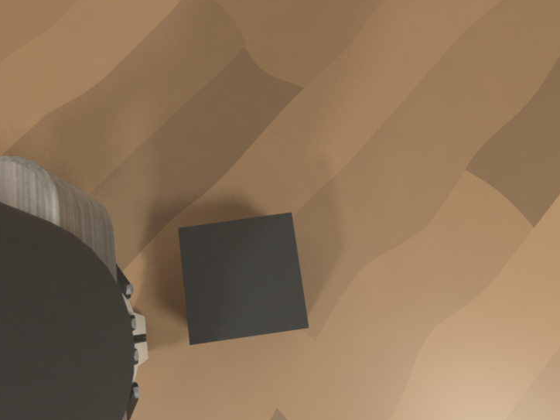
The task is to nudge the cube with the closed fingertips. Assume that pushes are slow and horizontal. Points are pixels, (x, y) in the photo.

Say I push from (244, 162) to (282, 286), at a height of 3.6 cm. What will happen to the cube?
It slides, and turns clockwise by about 50° (seen from above).
